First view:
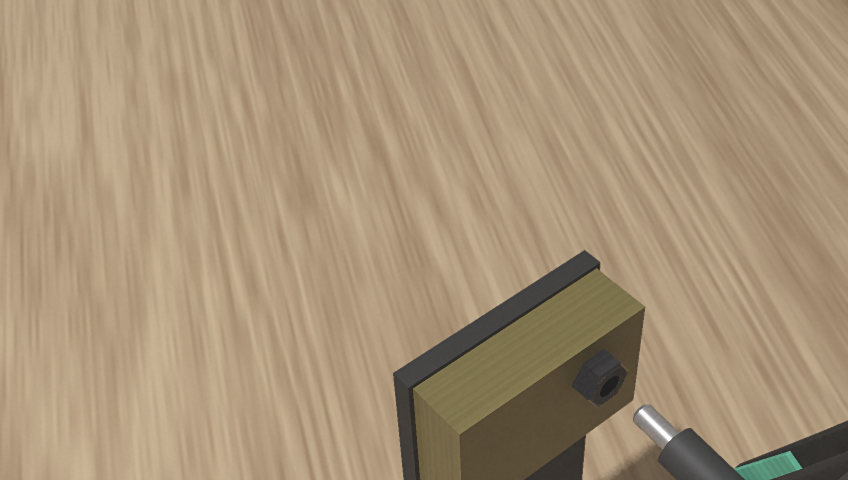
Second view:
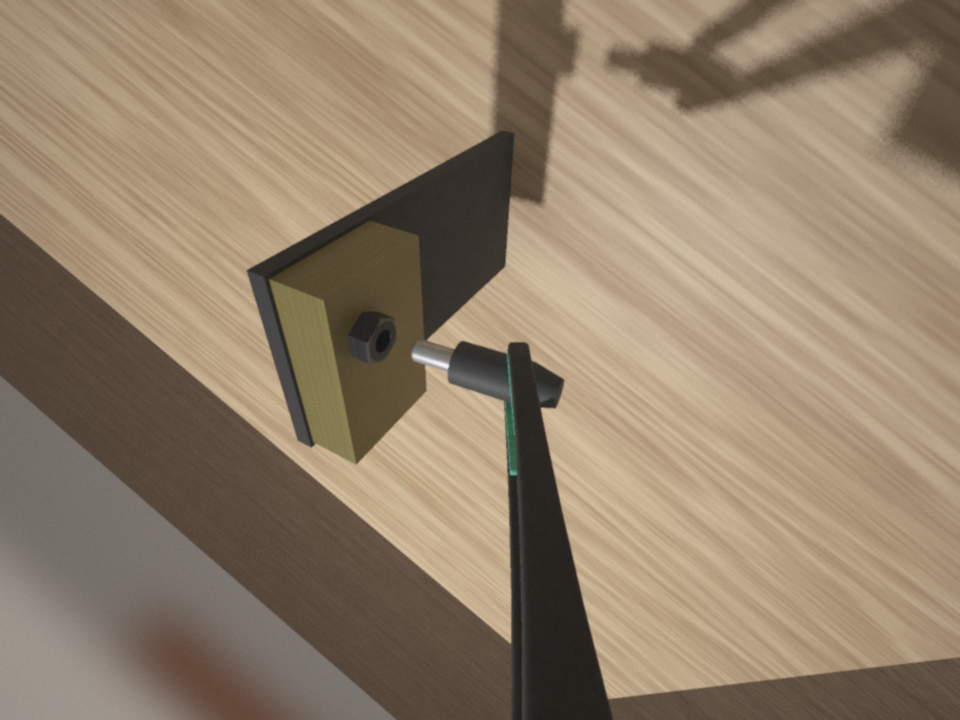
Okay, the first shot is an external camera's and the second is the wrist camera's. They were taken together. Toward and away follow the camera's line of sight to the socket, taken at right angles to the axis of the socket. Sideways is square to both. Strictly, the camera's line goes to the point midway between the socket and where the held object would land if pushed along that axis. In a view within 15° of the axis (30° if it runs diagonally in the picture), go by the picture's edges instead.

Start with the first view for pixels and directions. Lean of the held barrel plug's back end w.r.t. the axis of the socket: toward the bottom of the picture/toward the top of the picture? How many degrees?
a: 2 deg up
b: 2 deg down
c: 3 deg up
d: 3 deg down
d

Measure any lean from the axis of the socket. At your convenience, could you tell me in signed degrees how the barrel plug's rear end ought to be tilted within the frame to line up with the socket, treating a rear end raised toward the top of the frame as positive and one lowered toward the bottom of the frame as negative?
+3°

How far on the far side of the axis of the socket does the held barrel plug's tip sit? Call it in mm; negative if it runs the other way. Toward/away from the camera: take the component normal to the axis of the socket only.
+1.0

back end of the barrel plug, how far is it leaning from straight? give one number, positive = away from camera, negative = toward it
+5°

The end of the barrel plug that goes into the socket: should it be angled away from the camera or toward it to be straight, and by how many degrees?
Away from the camera, 5°
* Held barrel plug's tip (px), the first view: (639, 410)
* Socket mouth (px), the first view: (609, 386)
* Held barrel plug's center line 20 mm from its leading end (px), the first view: (704, 474)
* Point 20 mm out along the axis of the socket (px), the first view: (674, 442)
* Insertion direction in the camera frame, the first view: [-0.62, -0.54, 0.57]
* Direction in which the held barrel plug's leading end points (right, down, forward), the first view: [-0.62, -0.61, 0.49]
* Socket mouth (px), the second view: (383, 341)
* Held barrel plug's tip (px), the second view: (414, 349)
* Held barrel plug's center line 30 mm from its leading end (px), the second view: (535, 386)
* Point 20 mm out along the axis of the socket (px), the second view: (453, 369)
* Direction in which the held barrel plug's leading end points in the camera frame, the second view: [-0.92, -0.28, 0.28]
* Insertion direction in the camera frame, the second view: [-0.87, -0.34, 0.36]
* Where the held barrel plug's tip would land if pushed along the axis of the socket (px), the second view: (384, 337)
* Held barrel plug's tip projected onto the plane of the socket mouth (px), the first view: (611, 386)
